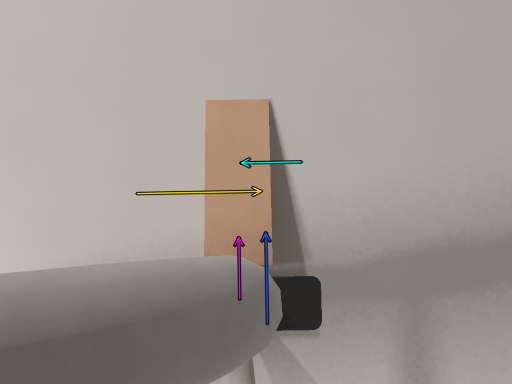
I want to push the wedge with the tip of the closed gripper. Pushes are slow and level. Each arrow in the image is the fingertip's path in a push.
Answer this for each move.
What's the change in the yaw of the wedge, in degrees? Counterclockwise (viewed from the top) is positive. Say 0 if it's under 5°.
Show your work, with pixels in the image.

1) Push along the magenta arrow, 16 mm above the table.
Center of mass: (238, 204)
Path: (239, 299) to (238, 237)
The line of the push goes through the center of mass.
That leaves almost no lever to turn it.
Answer: 0
